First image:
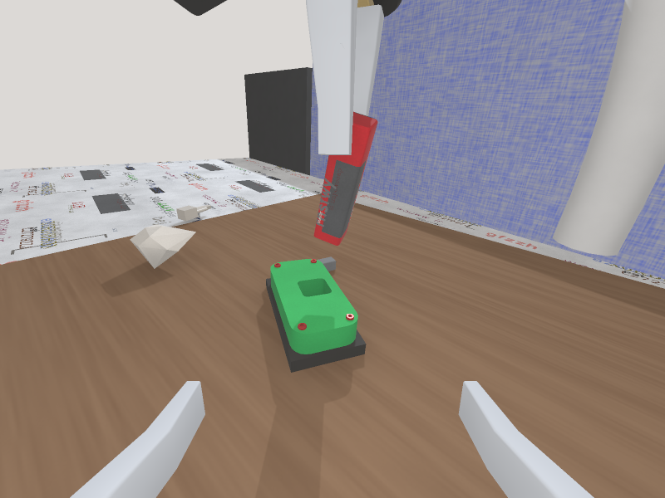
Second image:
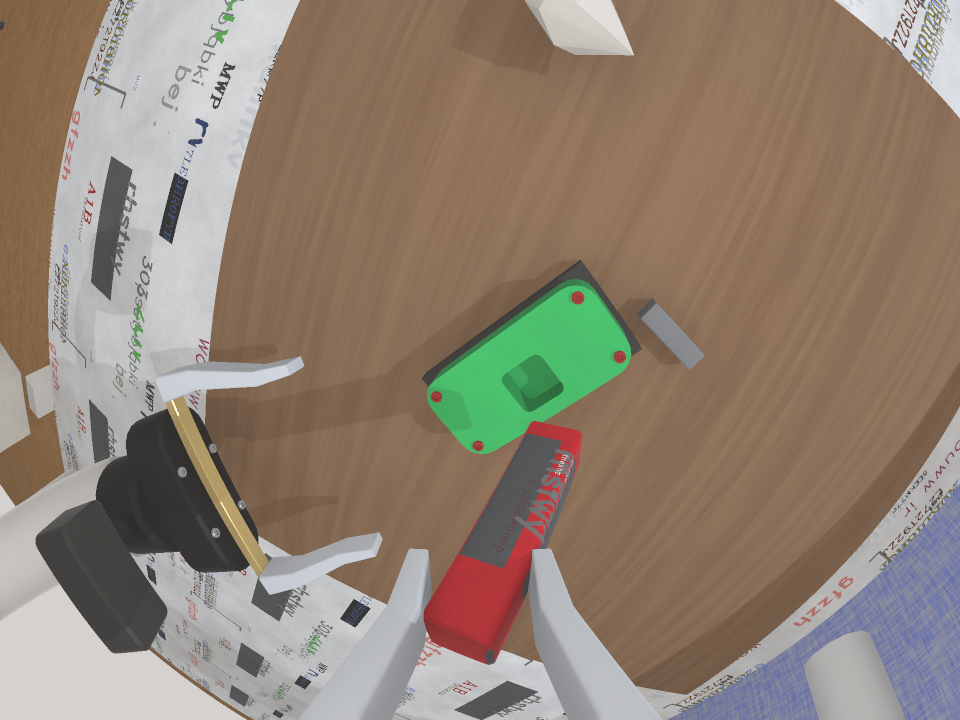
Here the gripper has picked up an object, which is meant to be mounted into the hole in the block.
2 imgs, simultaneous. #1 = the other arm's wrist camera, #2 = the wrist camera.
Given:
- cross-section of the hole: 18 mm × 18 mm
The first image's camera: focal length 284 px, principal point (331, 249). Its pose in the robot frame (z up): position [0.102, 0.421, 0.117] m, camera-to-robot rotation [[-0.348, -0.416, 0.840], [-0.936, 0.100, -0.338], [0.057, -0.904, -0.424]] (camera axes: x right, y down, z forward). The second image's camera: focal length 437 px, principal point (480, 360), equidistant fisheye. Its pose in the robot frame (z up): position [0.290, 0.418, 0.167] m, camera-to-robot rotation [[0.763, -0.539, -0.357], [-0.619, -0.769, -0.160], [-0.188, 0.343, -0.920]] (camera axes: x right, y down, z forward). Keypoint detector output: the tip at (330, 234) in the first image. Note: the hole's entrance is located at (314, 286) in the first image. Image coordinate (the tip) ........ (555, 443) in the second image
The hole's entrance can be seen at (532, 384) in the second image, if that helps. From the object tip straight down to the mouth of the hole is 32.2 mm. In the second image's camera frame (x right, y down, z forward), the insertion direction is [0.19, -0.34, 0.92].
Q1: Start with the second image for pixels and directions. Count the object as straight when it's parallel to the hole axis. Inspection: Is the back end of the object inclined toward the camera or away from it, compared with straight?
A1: The back end is inclined 14° away from the camera.
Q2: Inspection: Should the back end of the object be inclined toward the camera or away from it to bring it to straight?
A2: The back end should be inclined 14° toward the camera.
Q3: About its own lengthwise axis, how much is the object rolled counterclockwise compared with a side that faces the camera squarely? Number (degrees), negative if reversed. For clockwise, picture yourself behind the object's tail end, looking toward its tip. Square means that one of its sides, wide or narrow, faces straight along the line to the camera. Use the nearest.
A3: +15
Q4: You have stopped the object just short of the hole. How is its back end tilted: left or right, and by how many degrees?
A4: Left, 13°
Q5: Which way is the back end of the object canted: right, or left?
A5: It's canted left.
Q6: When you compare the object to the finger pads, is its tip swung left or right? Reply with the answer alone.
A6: Right
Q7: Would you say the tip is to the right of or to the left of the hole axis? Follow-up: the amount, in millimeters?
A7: Right, 10 mm
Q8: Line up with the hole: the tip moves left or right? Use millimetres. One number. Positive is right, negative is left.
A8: -10
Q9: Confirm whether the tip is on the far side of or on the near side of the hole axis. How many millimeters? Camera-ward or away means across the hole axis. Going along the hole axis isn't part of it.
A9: Far side, 5 mm
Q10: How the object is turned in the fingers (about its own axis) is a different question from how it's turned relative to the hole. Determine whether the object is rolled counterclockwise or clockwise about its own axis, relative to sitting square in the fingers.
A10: Counterclockwise
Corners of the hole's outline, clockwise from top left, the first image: (296, 281), (323, 277), (333, 292), (304, 297)
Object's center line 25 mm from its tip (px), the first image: (338, 199)
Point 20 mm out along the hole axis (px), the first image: (315, 258)
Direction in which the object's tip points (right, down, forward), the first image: [-0.18, 0.72, 0.67]
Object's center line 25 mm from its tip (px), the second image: (527, 505)
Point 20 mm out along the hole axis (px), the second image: (527, 408)
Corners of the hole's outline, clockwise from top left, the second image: (498, 378), (537, 351), (566, 389), (527, 414)
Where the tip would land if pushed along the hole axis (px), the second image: (558, 398)
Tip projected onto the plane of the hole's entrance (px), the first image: (327, 281)
